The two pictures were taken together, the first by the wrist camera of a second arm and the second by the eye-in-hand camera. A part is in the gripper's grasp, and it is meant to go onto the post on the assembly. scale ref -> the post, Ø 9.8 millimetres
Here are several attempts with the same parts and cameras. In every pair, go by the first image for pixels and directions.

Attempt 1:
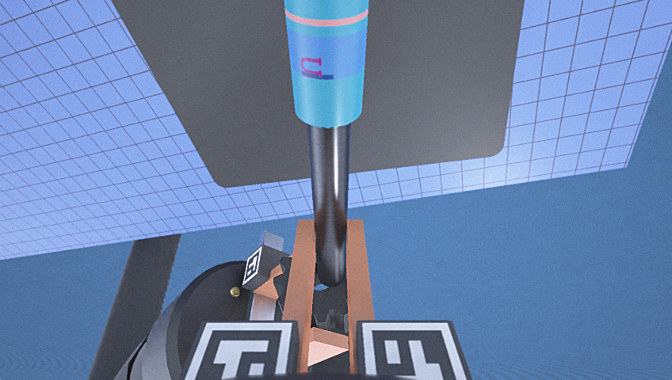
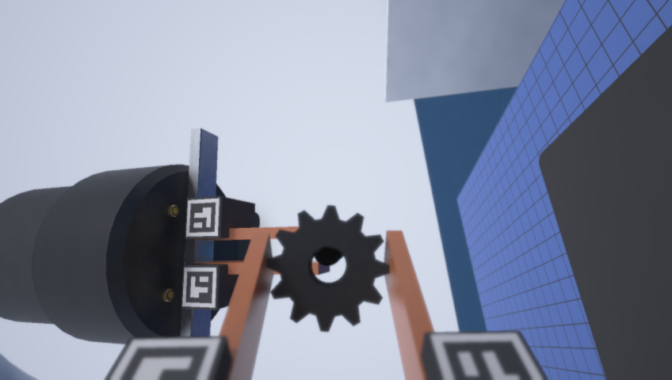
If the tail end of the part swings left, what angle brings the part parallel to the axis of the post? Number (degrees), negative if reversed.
2

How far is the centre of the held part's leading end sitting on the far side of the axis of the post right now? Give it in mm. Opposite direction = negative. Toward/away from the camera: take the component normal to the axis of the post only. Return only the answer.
0.7

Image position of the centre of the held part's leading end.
(319, 276)

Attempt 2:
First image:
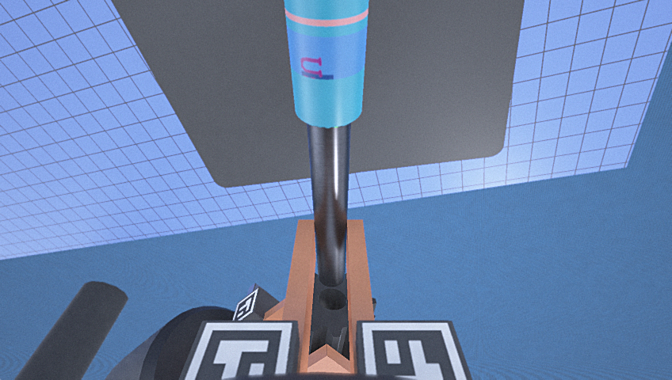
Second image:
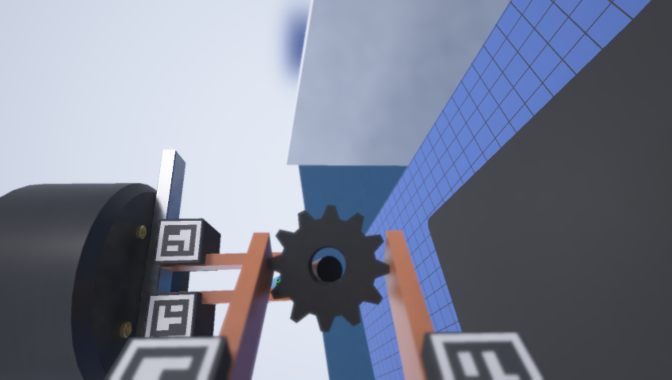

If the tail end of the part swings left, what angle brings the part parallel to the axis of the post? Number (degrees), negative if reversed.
-9

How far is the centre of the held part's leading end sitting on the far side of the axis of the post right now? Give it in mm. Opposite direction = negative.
-3.9

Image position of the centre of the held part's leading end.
(332, 298)

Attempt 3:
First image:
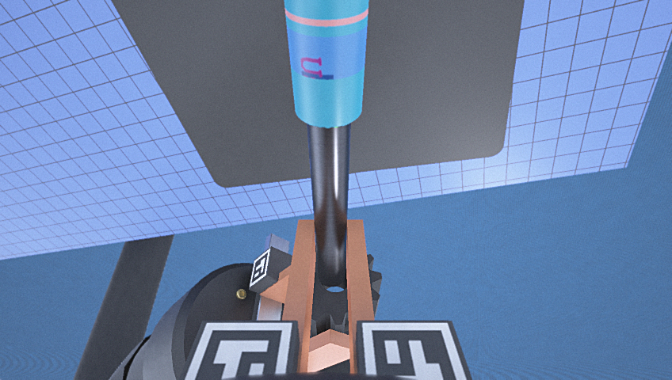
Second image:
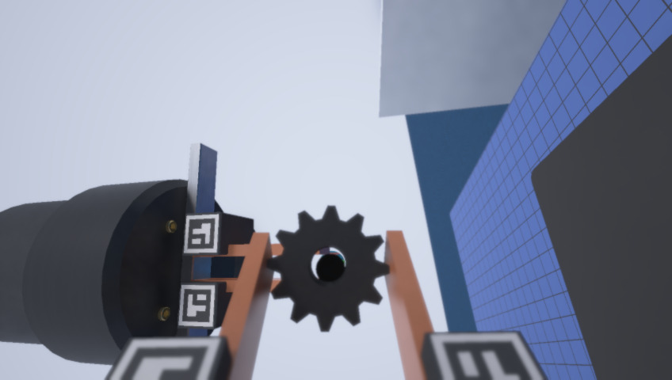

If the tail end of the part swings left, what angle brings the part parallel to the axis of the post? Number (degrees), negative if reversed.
0

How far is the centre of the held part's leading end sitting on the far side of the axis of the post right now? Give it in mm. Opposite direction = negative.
-0.6

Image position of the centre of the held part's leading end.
(335, 278)

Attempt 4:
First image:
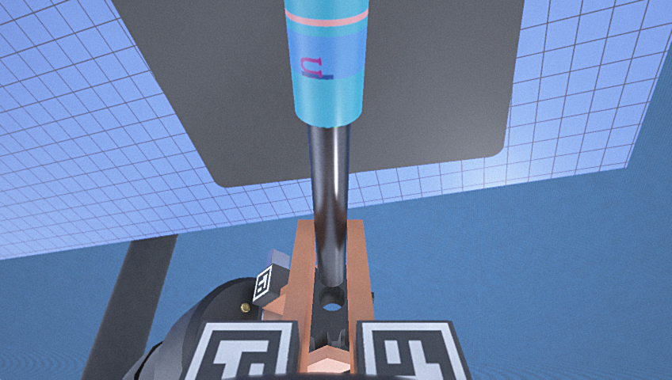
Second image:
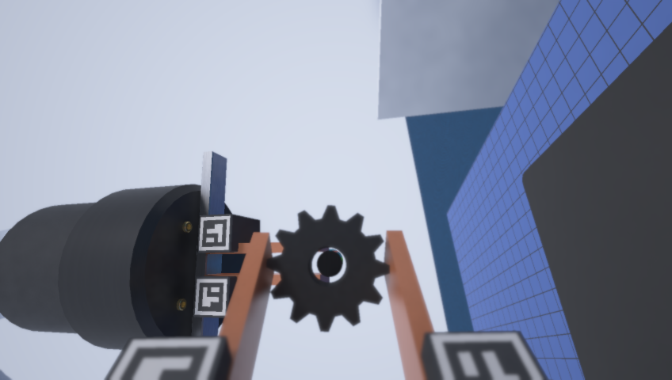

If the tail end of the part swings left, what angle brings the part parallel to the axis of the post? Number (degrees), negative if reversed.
0

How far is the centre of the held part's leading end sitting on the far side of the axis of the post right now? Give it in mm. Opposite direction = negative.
0.0

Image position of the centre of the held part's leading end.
(332, 297)

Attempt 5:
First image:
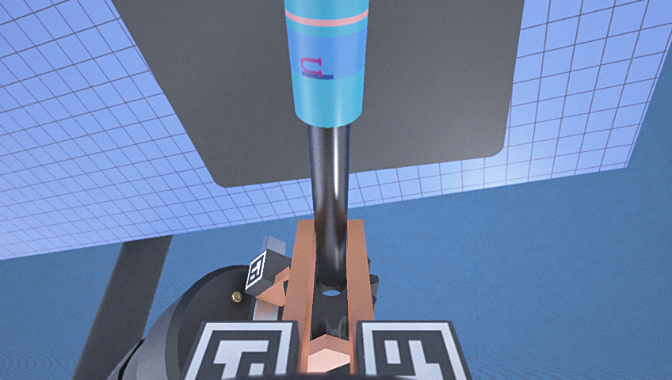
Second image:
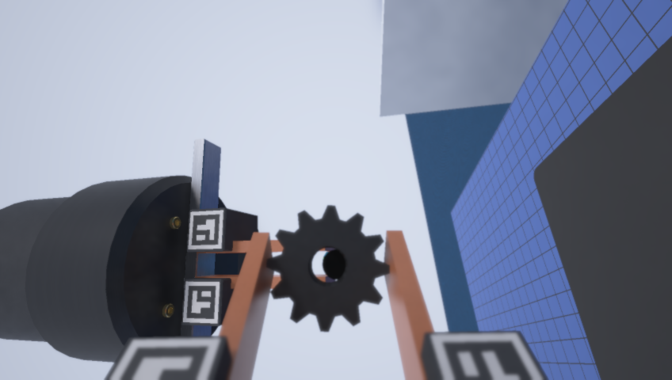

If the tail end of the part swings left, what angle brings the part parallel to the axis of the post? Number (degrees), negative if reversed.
0

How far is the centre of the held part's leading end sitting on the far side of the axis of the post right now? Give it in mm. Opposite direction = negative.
-2.7

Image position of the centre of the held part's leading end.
(331, 281)

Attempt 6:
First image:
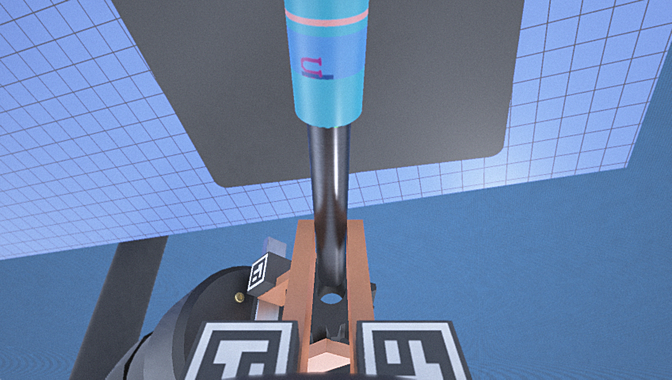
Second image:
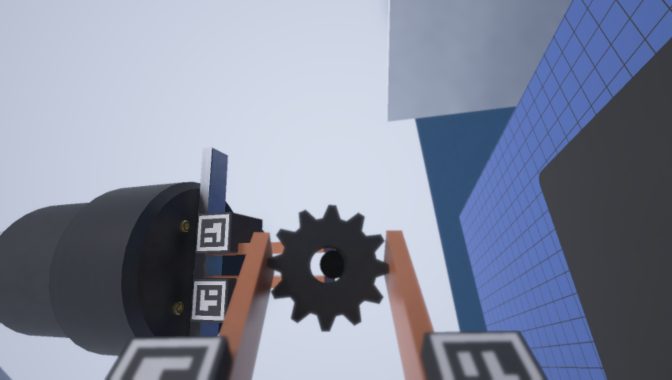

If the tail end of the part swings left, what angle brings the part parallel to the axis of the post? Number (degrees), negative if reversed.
0

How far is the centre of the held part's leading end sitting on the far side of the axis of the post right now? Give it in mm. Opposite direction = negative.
-1.7

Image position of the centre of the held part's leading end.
(331, 289)
